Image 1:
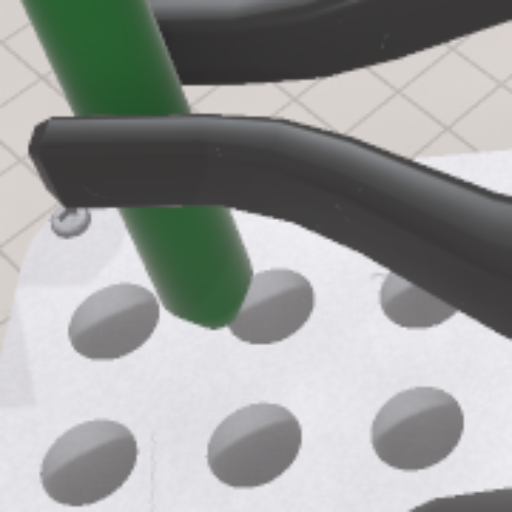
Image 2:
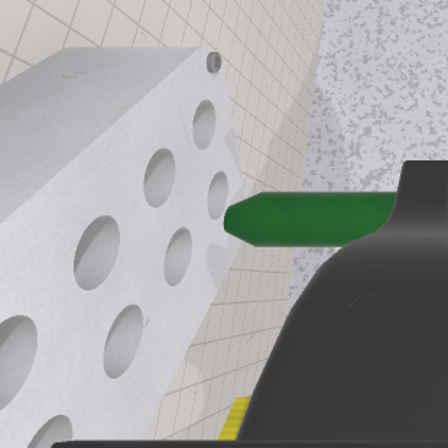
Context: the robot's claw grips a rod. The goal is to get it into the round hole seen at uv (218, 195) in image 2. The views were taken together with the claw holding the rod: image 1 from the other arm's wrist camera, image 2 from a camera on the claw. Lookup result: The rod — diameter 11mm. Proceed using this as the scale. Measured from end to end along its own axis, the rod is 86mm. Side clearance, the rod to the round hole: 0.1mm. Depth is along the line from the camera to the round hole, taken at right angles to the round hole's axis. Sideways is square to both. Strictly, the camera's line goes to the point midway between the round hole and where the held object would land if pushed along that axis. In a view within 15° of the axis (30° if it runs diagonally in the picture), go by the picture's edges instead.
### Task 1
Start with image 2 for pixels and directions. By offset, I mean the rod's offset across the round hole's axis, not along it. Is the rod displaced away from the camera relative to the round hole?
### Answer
No
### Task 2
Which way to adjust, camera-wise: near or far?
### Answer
Far.
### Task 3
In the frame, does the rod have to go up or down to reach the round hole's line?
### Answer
It has to go up in the frame.
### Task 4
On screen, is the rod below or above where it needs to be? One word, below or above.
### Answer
below
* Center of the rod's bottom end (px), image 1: [218, 310]
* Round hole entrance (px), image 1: [114, 321]
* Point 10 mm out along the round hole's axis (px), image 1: [92, 277]
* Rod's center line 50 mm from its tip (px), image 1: [106, 48]
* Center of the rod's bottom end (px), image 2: [229, 218]
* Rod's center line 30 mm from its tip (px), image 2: [371, 218]
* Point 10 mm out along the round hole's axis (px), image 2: [259, 195]
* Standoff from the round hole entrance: 10 mm
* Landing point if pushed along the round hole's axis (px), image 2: [180, 218]
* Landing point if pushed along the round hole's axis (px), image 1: [237, 353]
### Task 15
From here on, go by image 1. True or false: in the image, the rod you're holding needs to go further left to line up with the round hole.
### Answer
True
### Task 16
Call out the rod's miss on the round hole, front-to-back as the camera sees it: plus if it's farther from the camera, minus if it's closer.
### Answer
-13 mm
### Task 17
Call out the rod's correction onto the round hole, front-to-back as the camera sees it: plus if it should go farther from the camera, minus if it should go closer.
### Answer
+13 mm
